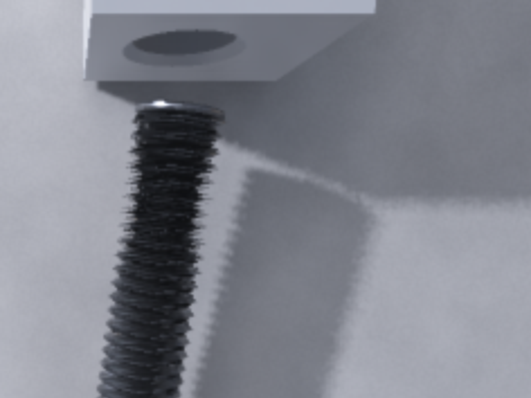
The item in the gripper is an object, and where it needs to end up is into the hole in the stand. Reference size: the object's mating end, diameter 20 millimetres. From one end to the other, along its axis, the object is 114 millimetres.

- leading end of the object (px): (179, 109)
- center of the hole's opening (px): (183, 50)
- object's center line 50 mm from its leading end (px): (146, 336)
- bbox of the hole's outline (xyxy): [131, 33, 236, 64]
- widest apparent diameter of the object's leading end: 86 px
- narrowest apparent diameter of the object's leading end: 14 px
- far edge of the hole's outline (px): (182, 64)
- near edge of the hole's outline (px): (183, 33)
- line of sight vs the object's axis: 81 deg
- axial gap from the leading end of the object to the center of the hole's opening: 0.0111 m
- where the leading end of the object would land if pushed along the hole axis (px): (181, 53)
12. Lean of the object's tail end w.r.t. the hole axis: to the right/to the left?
left
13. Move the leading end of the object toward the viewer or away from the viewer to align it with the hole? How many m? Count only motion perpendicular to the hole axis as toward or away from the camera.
toward, 0.0020 m
